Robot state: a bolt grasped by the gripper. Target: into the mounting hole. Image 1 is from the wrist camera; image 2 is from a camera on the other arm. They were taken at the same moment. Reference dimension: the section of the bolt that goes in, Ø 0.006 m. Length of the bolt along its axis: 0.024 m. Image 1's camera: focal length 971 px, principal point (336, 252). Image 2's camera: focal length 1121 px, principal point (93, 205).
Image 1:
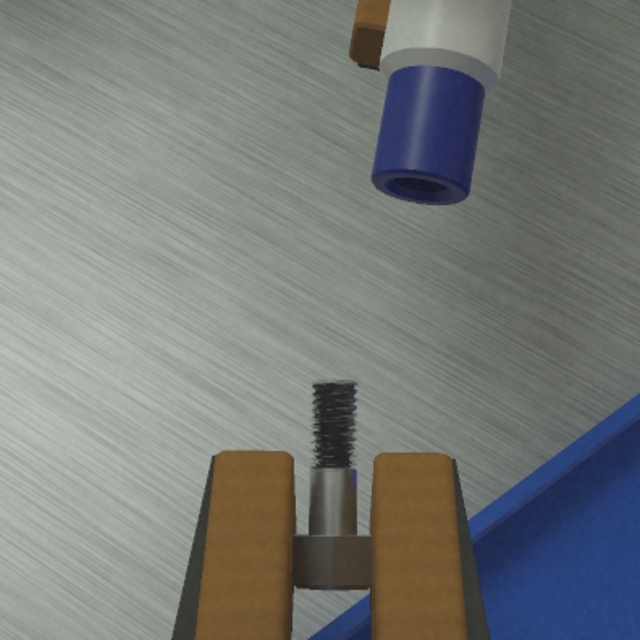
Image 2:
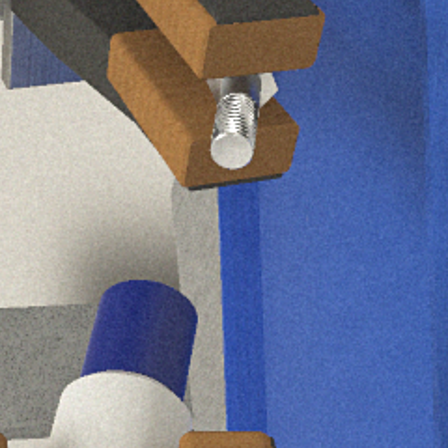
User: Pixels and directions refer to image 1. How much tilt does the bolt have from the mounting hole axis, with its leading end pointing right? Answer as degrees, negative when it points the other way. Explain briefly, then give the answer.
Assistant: Leading end at (334, 382)
20 mm back along its center line: (332, 549)
If it were straight, that would be at (305, 546)
The difference has a component of 27.7 px right
At about 8.35 px/mm, that's 27.7 / 8.35 = 3.3 mm
Its rear end leans asin(3.3 / 20) = 9° that way, so its leading end points left
Answer: -9
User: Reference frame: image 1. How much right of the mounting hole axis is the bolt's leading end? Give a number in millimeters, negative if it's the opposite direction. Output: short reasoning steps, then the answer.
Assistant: Leading end at (334, 382), mounting hole at (419, 190)
Gap along the axis ≈ 24.5 mm
Pushed straight in, it lands at (368, 196)
Its miss has a component of 48.8 px left
Scale that way ≈ 7.87 px/mm
Offset = 48.8 / 7.87 = 6.2 mm
Answer: -6.2
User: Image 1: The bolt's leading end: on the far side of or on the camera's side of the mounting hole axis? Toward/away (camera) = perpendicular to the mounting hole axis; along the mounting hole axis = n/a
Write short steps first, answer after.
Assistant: Image 1: leading end at (334, 382), mounting hole at (419, 190)
Image 2: leading end at (231, 151), mounting hole at (148, 310)
Let g be the gap along the axis, d the offset away from image 1's camera, and s the offset to the right in image 1
s ≈ -6.2 mm
In image 1 it looks 25.3 mm out along the axis: 0.95 g + 0.31 d + 0.01 s = 25.3
In image 2 it looks 6.2 mm across the axis (right is positive): 1.0 d + 0.04 s = 6.2
Solving: g = 24.6 mm, d = 6.4 mm
Answer: Far side
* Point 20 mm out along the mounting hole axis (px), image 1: (392, 348)
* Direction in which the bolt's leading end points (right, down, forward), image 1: [0.01, -0.97, 0.25]
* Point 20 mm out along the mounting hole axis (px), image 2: (173, 198)
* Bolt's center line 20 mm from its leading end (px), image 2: (242, 78)
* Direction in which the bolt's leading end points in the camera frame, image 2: [-0.18, 0.58, -0.79]
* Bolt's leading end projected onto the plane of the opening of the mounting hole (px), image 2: (207, 289)
